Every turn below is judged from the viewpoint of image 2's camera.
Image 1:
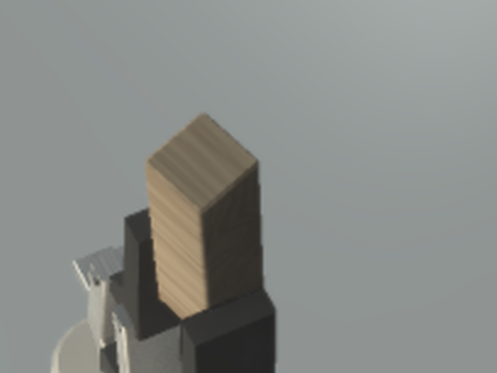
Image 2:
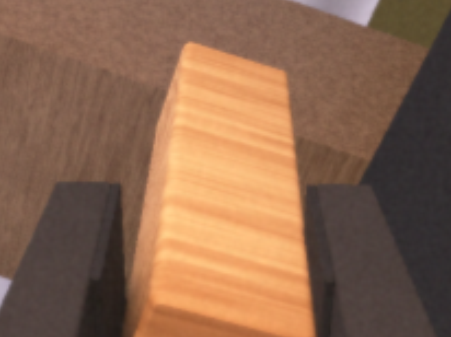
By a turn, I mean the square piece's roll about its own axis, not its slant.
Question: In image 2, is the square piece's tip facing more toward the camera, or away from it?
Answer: Away
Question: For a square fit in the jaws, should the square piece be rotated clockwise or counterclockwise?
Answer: Counterclockwise
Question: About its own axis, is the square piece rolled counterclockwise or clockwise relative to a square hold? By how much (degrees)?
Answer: Clockwise, 18°
